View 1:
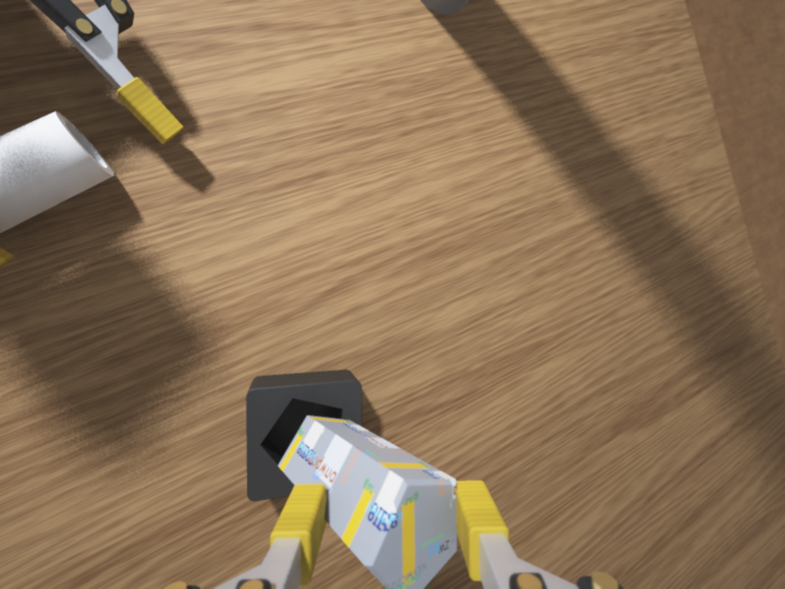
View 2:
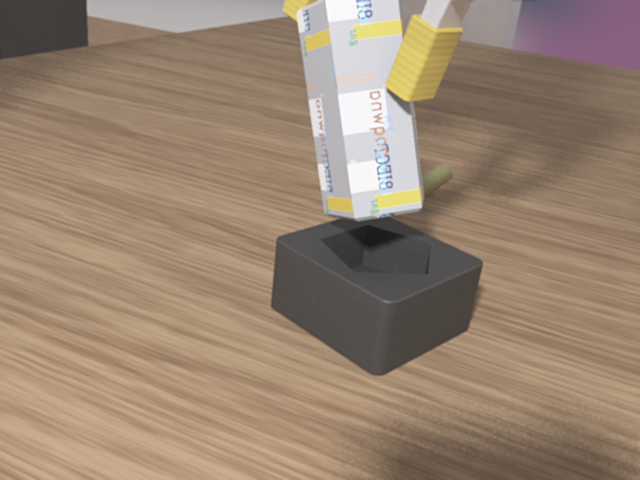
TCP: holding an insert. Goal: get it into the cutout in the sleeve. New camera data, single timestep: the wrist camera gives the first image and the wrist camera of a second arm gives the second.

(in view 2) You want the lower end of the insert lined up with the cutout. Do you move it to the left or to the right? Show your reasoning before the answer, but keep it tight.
Tip at [378, 210], cutout at [380, 249]
Gap along the axis ≈ 12.2 mm
Pushed straight in, it lands at [373, 243]
Its miss has a component of 7.2 px to the left
Scale that way ≈ 2.98 px/mm
Offset = 7.2 / 2.98 = 2.4 mm
Final answer: right

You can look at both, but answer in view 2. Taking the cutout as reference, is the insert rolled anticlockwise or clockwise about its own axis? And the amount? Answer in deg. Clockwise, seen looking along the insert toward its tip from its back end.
0°

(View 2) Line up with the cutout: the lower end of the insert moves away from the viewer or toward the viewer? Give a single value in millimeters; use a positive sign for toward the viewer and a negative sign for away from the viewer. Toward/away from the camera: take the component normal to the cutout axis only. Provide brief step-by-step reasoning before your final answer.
View 2: tip at [378, 210], cutout at [380, 249]
View 1: tip at [318, 451], cutout at [307, 438]
Let g be the gap along the axis, d the offset away from view 2's camera, and s the offset to the right in view 2
s ≈ -2.4 mm
In view 2 it looks 12.7 mm out along the axis: 0.91 g + 0.42 d = 12.7
In view 1 it looks 6.4 mm out along the axis: 0.37 g + 0.79 d + 0.48 s = 6.4
Solving: g = 12.2 mm, d = 3.9 mm
Final answer: 3.9

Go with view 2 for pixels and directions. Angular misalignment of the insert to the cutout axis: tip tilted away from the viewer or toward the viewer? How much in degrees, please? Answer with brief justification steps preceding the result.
If it were straight, the insert would be seen about 68° from end-on
It's seen about 81° from end-on
Its back end leans 81 - 68 = 13° away from the viewer, so its tip points toward the viewer
Final answer: toward, 13°

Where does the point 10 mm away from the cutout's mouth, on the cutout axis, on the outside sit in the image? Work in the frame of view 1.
[308, 447]

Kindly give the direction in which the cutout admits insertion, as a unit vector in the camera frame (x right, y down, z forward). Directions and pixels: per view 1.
[-0.29, 0.01, 0.96]

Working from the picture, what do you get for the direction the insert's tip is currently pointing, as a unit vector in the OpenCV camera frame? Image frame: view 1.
[-0.60, 0.01, 0.80]

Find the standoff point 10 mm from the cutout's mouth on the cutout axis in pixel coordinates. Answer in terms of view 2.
[384, 222]

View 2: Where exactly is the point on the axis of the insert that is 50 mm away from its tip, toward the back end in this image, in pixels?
[359, 56]

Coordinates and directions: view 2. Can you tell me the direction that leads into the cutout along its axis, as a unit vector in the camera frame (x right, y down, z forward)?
[-0.10, 0.90, 0.42]

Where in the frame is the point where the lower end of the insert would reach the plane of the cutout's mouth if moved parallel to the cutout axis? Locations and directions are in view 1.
[316, 440]
